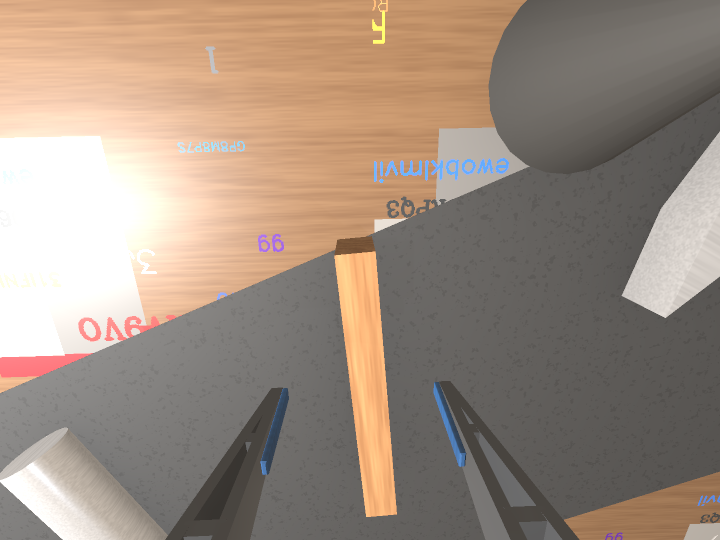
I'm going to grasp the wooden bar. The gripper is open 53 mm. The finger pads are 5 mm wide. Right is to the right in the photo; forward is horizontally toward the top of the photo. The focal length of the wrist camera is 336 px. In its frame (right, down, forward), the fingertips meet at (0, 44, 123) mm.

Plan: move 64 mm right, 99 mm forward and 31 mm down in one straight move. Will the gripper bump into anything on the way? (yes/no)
yes
